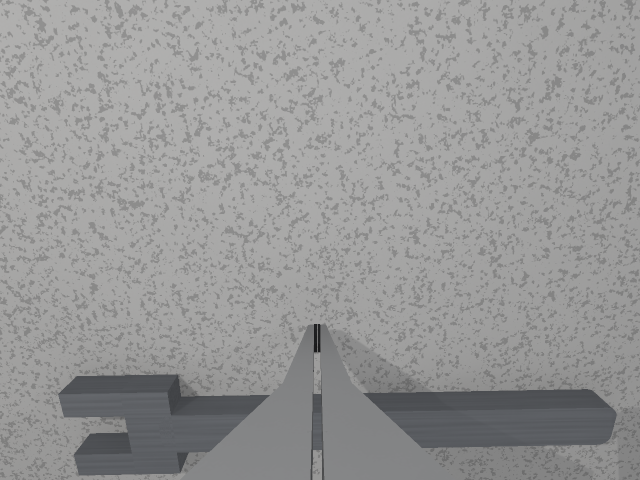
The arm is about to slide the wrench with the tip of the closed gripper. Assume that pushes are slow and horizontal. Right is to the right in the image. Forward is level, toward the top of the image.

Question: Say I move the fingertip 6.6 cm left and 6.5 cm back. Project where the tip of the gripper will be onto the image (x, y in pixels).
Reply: [182, 446]

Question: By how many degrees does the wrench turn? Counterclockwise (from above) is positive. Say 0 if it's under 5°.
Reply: 10
